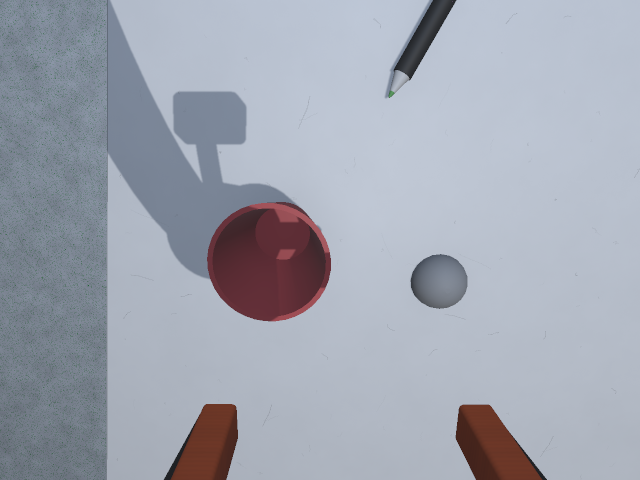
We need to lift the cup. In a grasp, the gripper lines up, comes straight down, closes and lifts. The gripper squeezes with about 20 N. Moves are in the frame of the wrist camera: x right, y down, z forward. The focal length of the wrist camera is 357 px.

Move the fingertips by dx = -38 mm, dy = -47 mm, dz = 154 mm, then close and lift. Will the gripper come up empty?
Yes
